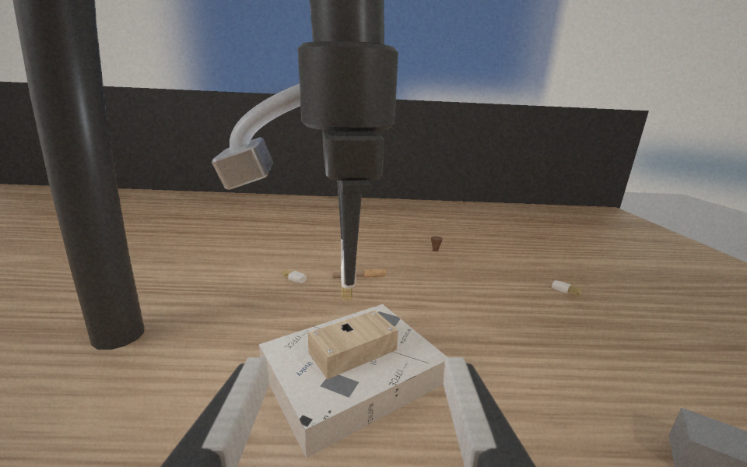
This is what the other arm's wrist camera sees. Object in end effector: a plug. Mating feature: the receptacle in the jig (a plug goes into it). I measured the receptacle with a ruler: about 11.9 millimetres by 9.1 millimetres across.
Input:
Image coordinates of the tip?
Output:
(347, 297)

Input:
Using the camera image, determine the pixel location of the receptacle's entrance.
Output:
(347, 327)

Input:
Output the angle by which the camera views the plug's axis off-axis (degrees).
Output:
56.1

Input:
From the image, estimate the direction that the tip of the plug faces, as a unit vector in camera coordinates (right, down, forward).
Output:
[-0.03, 0.92, 0.40]

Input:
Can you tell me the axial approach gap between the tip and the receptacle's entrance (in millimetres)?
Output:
33

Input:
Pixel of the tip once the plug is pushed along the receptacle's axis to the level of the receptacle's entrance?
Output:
(347, 327)

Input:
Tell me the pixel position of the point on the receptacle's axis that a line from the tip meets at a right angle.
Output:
(347, 297)

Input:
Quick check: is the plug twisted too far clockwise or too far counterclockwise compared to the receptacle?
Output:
clockwise

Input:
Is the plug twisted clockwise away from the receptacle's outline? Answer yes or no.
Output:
Yes

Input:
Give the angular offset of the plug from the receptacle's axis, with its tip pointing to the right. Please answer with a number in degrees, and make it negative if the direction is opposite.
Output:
0.9

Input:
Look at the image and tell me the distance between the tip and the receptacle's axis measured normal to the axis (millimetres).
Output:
0
